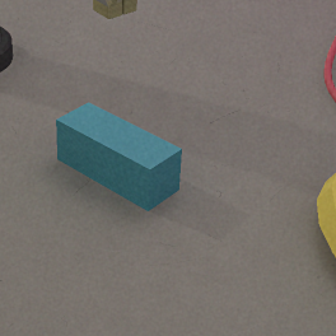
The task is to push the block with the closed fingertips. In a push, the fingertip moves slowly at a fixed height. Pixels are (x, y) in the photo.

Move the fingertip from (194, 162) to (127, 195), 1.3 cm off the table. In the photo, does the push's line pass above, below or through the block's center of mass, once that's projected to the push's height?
Below it

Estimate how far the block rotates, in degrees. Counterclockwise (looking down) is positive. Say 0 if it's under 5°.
-56
